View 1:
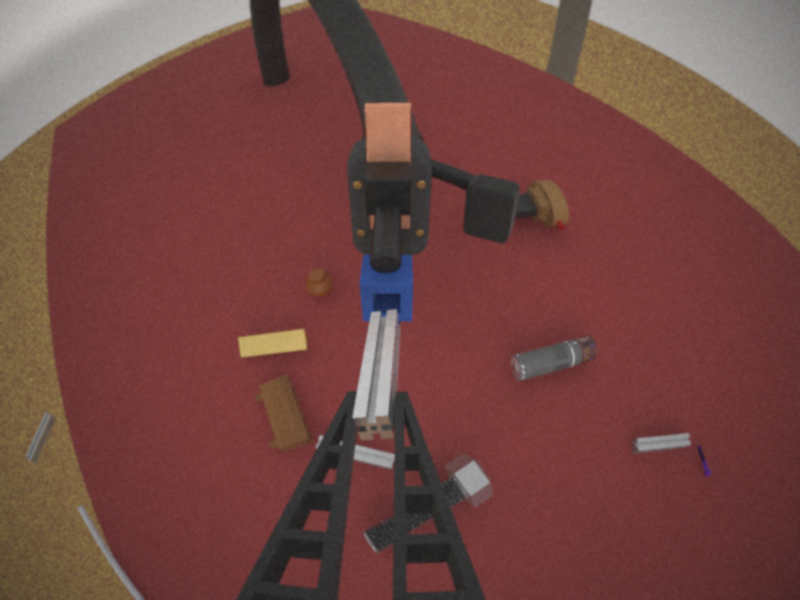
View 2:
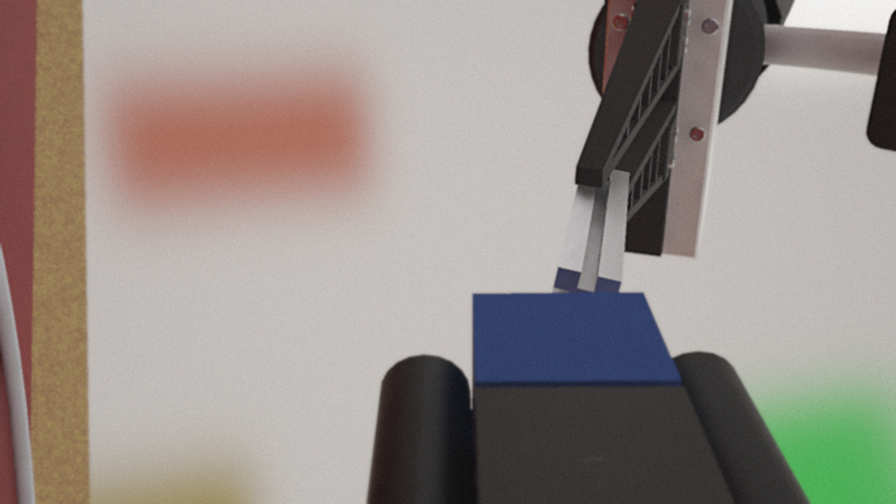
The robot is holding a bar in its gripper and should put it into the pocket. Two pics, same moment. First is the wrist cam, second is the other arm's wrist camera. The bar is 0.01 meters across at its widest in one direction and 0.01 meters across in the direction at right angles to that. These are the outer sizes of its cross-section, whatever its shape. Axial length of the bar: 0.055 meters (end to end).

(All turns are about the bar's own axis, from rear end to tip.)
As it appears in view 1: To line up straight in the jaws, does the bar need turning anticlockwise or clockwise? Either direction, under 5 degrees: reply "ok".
Clockwise
